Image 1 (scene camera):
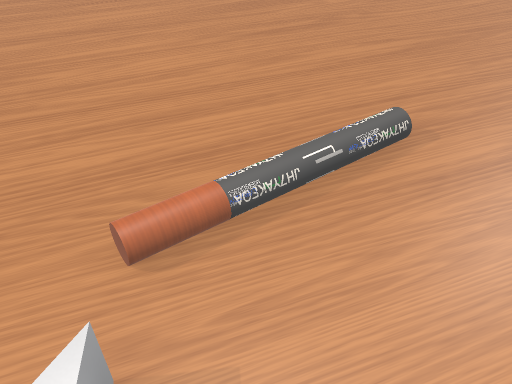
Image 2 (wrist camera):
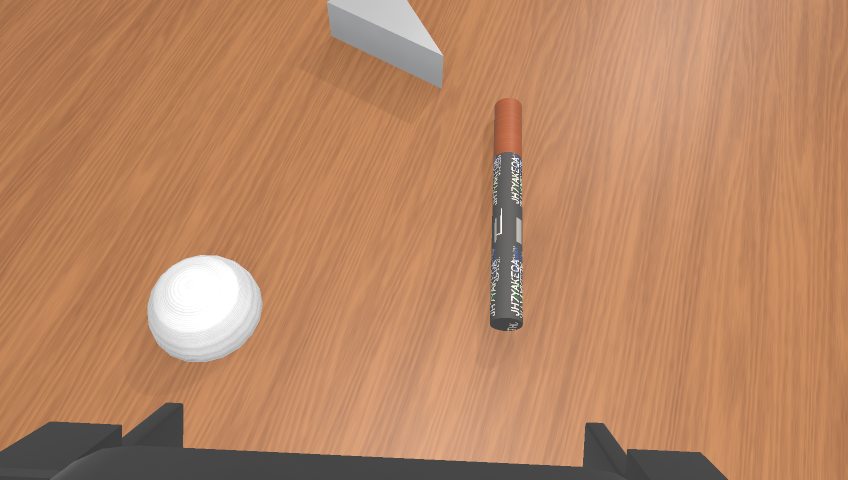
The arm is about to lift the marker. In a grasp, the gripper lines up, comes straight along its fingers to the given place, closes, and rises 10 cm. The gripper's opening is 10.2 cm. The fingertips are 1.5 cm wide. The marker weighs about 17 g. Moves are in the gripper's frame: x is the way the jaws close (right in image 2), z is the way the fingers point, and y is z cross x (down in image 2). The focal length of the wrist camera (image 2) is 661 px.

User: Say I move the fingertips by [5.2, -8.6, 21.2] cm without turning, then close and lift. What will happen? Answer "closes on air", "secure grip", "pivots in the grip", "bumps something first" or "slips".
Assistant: secure grip
